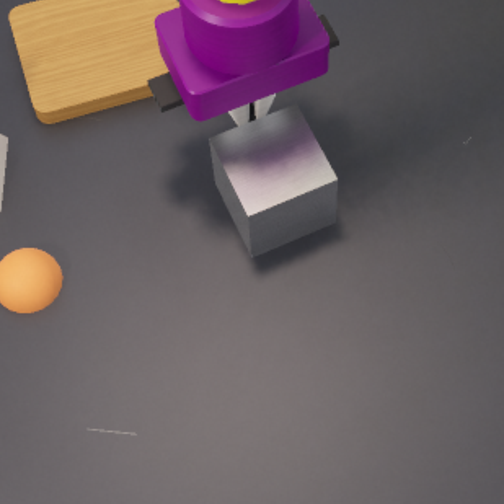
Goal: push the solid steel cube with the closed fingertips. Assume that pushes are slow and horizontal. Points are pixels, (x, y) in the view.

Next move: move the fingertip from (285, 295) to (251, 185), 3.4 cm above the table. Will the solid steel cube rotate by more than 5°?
Yes
